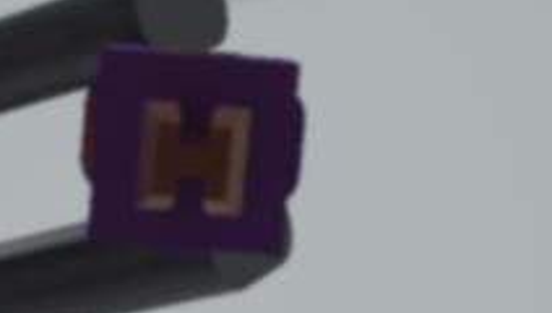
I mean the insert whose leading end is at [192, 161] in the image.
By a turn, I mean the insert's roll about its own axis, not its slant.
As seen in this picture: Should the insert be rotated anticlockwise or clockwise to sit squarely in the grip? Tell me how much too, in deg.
anticlockwise, 22.1 degrees
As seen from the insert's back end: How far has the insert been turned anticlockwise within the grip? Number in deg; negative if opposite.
22.1
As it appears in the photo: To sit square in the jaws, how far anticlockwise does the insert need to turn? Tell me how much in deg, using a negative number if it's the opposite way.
22.1
